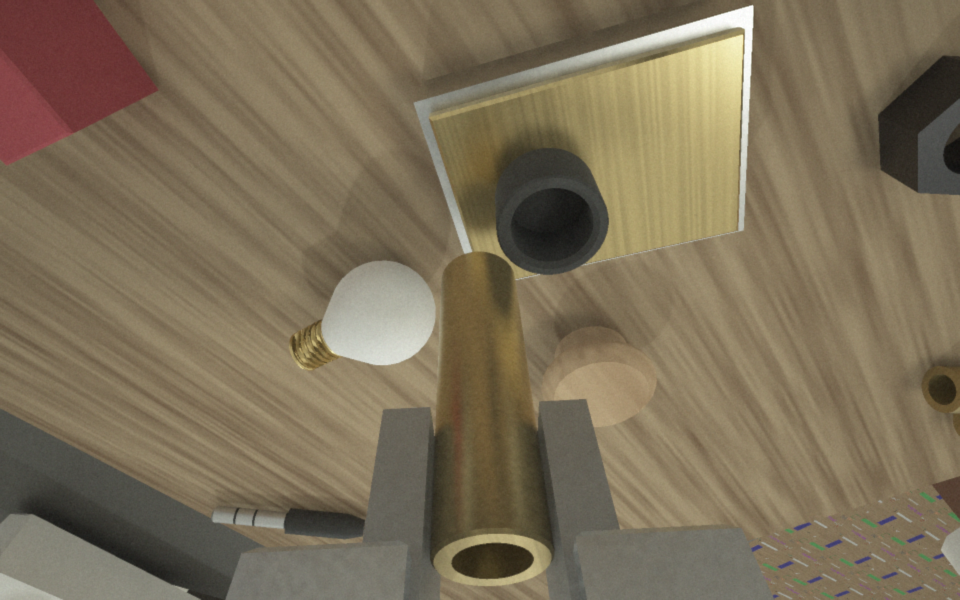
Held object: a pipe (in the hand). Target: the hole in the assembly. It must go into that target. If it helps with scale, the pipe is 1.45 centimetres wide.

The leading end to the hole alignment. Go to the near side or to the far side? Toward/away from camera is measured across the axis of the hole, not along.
near side

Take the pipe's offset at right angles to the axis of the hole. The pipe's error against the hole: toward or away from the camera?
Away
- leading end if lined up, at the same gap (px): (553, 235)
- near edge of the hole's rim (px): (551, 190)

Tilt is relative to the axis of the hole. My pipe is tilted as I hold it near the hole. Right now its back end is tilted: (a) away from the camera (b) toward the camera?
a

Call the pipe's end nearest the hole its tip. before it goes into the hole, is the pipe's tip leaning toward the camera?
yes
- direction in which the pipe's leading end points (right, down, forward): [-0.03, -0.64, 0.77]
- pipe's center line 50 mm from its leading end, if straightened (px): (474, 524)
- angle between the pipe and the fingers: 2 degrees

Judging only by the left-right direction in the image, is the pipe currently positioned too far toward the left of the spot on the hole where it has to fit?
Yes

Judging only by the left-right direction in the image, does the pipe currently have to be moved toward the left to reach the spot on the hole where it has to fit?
No
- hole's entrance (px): (552, 229)
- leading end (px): (478, 282)
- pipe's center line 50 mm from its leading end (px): (491, 536)
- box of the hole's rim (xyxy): [511, 190, 594, 264]
